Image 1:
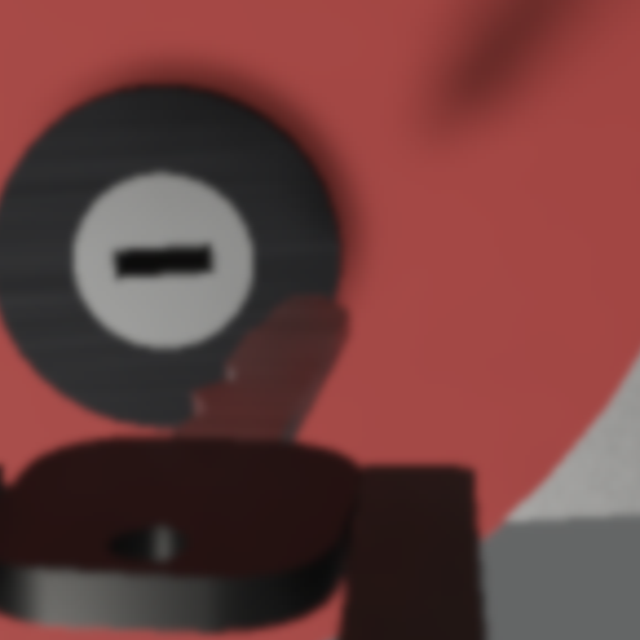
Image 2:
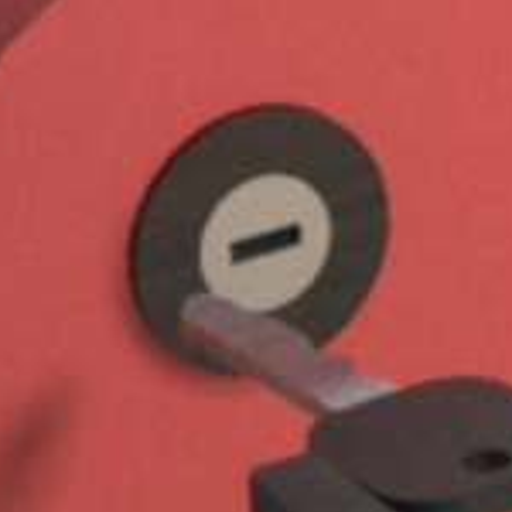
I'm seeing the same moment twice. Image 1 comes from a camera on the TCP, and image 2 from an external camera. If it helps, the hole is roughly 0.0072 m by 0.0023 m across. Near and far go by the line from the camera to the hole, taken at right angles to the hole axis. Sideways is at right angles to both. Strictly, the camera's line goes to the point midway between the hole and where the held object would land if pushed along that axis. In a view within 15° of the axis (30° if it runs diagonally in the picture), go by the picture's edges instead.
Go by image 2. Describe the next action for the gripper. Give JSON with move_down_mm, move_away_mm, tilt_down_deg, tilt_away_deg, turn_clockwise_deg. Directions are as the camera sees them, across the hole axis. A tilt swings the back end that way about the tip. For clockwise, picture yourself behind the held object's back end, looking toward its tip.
{"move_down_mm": -7.8, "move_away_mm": 7.9, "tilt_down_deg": 4, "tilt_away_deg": -4, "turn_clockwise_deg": -3}
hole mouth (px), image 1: [163, 261]
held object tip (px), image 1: [308, 308]
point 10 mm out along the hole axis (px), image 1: [143, 303]
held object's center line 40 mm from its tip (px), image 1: [162, 548]
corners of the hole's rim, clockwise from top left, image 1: [112, 248], [212, 243], [214, 273], [114, 279]
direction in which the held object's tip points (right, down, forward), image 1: [0.11, -0.16, 0.98]
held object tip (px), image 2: [197, 304]
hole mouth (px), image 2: [265, 243]
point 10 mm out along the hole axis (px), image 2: [314, 279]
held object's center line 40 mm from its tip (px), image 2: [466, 465]
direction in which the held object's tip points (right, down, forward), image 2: [-0.62, -0.17, 0.77]
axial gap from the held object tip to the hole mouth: 10.0 mm
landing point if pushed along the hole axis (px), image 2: [151, 267]
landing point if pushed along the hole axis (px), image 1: [318, 265]
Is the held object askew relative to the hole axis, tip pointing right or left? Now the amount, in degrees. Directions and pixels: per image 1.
right, 6°
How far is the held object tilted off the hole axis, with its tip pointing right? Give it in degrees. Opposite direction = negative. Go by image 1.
6
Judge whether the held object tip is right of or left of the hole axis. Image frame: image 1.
right
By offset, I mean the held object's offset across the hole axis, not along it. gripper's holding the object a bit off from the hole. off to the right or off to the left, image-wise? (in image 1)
to the right
